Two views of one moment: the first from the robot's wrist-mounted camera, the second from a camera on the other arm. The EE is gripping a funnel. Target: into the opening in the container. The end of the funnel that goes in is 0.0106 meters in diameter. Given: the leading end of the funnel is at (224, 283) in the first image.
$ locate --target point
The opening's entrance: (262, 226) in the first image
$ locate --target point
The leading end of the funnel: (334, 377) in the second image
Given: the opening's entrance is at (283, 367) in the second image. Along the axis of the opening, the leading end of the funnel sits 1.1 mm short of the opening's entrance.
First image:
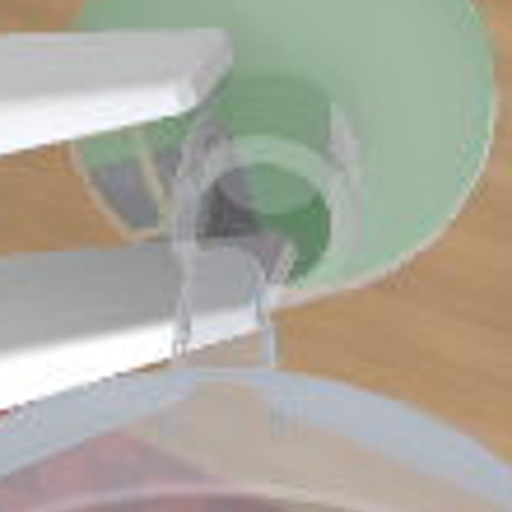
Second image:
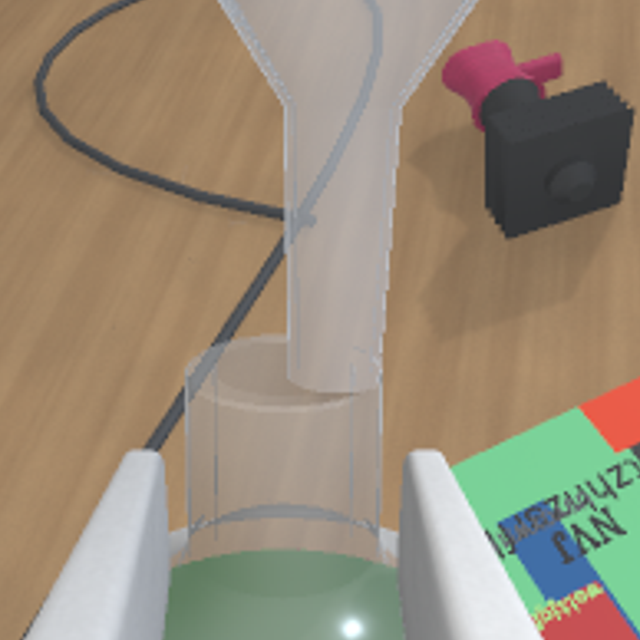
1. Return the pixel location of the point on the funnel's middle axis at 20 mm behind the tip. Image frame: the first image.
(222, 393)
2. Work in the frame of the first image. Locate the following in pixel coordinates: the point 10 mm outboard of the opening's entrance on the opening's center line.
(257, 273)
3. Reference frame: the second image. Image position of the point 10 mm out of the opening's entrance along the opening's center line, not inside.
(283, 269)
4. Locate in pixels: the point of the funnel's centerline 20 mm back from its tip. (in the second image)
(340, 163)
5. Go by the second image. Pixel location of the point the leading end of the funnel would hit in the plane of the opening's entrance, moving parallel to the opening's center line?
(333, 388)
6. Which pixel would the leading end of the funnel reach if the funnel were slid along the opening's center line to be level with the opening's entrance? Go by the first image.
(225, 278)
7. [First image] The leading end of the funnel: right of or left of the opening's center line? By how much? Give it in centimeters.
0.30 cm left
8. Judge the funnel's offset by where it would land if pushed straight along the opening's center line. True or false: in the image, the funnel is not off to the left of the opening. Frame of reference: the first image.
False
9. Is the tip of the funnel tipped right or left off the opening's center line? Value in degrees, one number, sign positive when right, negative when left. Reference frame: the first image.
-4.0
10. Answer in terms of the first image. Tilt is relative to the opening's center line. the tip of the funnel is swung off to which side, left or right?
left
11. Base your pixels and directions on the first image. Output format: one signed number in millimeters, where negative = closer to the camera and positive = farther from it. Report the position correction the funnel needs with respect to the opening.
-6.5
